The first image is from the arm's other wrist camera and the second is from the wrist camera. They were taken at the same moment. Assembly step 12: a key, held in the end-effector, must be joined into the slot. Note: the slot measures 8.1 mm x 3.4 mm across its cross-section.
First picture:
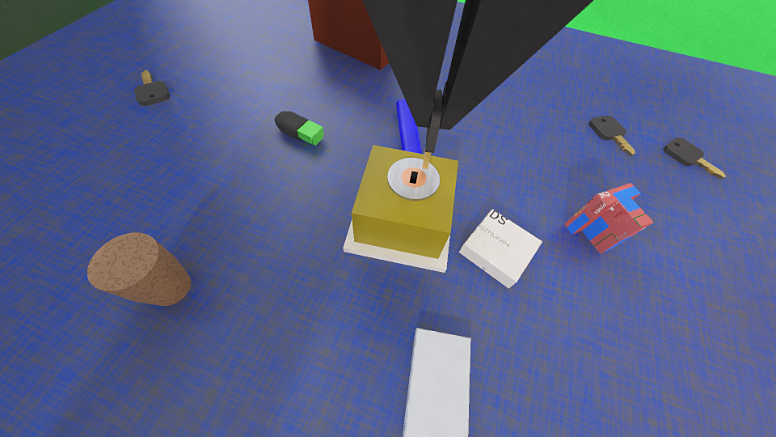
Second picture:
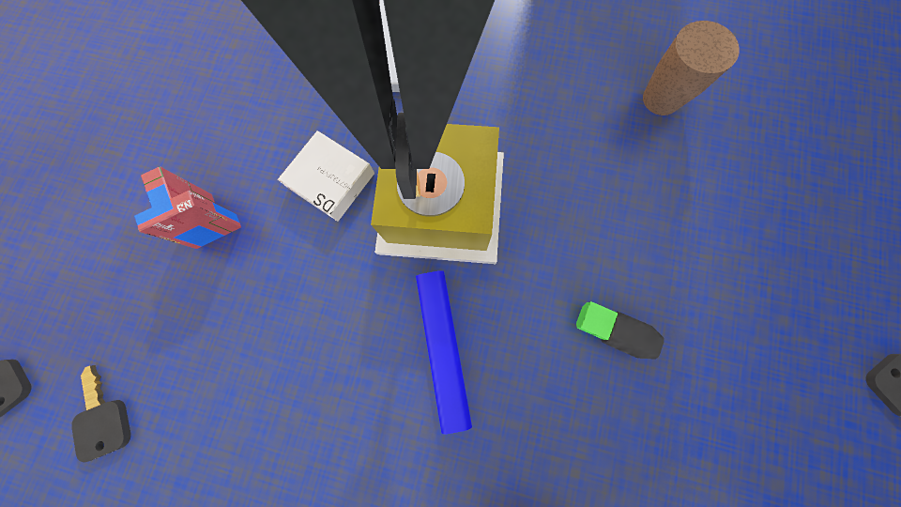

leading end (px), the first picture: (424, 167)
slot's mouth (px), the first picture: (413, 177)
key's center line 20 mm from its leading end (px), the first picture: (430, 138)
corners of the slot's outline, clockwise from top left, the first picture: (411, 170), (418, 172), (415, 184), (409, 182)
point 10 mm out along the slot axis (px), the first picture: (416, 164)
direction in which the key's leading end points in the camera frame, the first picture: [-0.02, 0.52, 0.85]
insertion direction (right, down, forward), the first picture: [-0.05, 0.52, 0.85]
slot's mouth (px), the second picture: (430, 182)
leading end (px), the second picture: (416, 194)
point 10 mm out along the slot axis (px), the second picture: (428, 171)
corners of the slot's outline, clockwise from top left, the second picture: (427, 173), (435, 173), (433, 192), (425, 191)
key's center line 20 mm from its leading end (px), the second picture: (411, 172)
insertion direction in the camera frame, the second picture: [0.03, 0.21, 0.98]
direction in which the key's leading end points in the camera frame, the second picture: [0.00, 0.21, 0.98]
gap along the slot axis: 2.3 mm
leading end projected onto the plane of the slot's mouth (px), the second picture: (417, 196)
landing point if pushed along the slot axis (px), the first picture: (424, 170)

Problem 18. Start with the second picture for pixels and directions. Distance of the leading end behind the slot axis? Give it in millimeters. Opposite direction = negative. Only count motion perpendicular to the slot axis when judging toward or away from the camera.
-4.2

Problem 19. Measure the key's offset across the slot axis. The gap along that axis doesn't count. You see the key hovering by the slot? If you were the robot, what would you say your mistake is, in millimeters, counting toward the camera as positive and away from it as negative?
+4.2 mm

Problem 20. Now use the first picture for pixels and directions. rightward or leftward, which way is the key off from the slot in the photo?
rightward

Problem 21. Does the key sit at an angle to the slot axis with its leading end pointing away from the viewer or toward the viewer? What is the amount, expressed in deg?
0°
